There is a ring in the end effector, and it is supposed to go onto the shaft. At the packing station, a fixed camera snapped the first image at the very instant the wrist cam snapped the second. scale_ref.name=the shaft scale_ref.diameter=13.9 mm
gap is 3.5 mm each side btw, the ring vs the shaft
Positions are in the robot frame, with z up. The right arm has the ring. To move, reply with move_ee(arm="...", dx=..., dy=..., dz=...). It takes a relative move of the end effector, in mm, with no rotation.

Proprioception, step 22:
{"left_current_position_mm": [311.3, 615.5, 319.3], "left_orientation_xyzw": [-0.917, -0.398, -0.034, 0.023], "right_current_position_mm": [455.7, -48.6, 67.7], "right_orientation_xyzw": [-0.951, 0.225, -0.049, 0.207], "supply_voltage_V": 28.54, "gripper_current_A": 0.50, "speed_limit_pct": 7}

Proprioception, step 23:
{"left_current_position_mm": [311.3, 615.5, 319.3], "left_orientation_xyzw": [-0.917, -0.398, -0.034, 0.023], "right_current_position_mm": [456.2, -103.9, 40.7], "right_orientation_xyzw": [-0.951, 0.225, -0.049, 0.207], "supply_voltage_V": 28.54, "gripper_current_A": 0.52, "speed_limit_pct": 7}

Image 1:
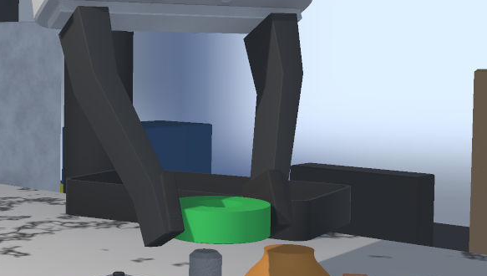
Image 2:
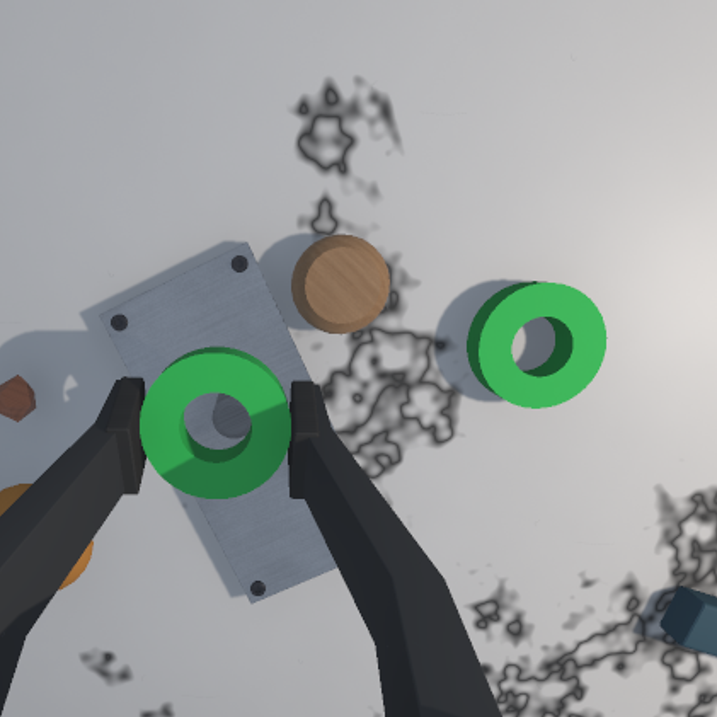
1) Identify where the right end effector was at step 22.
[455.7, -48.6, 67.7]

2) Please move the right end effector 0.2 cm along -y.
move_ee(arm="right", dx=0.0, dy=-2.0, dz=0.0)
